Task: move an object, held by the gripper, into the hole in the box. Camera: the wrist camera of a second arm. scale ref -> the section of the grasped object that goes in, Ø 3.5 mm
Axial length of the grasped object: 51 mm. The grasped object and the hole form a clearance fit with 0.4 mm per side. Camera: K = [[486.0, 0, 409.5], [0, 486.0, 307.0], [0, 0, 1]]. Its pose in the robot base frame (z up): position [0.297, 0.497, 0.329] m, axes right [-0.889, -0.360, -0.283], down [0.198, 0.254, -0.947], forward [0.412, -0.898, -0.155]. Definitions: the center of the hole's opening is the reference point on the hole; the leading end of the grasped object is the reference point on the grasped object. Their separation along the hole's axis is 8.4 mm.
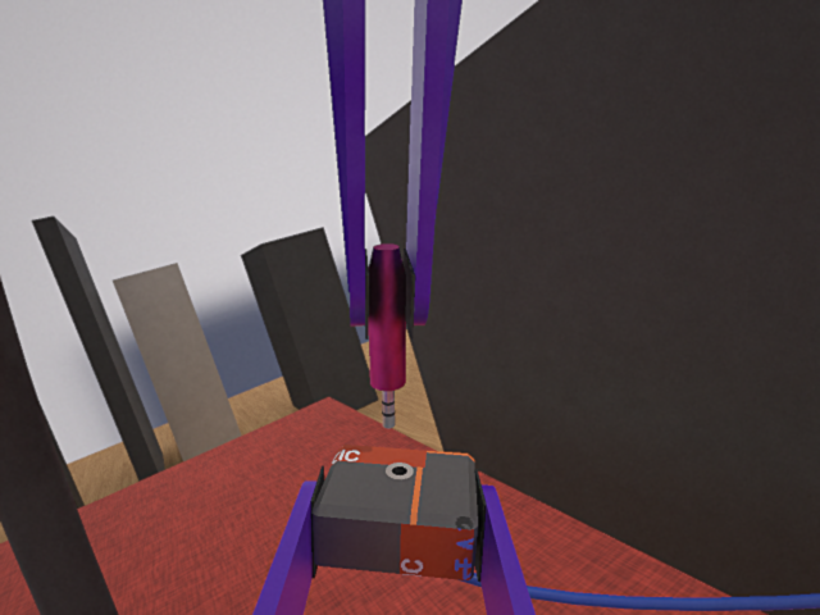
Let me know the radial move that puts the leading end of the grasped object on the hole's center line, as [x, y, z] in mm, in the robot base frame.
[-5.8, 6.6, -2.0]
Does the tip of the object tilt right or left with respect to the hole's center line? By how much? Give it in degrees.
right, 1 degree
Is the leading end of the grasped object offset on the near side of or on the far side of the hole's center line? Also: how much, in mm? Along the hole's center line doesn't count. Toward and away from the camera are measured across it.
far side, 8.4 mm
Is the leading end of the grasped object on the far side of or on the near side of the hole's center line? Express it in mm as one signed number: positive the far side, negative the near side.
8.4
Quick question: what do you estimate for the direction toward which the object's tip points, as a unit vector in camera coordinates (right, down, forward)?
[0.00, 0.93, 0.36]
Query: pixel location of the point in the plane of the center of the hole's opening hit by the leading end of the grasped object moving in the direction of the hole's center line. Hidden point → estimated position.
[388, 452]
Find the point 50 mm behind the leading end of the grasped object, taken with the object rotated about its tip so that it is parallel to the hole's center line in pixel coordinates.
[391, 247]
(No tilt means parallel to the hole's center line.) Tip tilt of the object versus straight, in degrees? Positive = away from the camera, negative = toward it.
+5°
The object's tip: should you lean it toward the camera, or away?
toward
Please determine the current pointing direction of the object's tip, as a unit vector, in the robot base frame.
[0.34, -0.09, -0.94]
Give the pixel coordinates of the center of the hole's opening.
[399, 470]
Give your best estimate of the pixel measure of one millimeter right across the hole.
3.8
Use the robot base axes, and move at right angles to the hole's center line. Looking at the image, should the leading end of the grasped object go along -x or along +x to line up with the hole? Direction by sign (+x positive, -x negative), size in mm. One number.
-5.8
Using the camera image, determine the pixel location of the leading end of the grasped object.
[388, 426]
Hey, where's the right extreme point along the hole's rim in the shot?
[407, 471]
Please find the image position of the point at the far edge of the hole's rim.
[399, 466]
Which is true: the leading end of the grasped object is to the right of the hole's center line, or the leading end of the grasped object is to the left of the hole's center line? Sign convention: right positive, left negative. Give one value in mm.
-3.2
